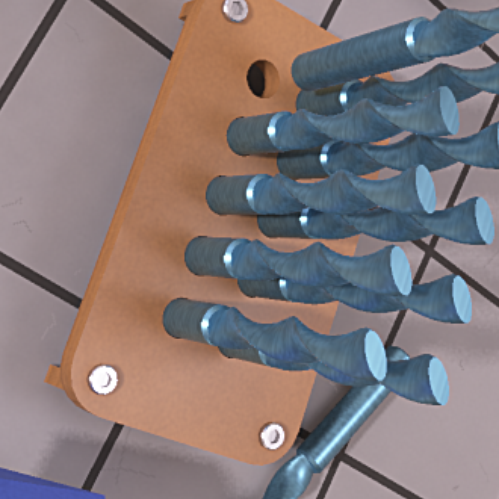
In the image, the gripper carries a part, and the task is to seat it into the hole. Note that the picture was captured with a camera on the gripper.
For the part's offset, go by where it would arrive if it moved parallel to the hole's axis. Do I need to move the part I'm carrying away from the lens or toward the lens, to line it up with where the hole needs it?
I need to move it toward the lens.
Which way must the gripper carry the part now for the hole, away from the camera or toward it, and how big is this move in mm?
Toward the camera, 2.4 mm.
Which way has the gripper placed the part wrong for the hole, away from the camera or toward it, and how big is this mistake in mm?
Away from the camera, 2.4 mm.
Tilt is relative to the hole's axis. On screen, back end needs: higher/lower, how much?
Lower, 2°
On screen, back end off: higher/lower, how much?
Higher, 2°
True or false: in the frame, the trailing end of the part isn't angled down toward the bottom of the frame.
True
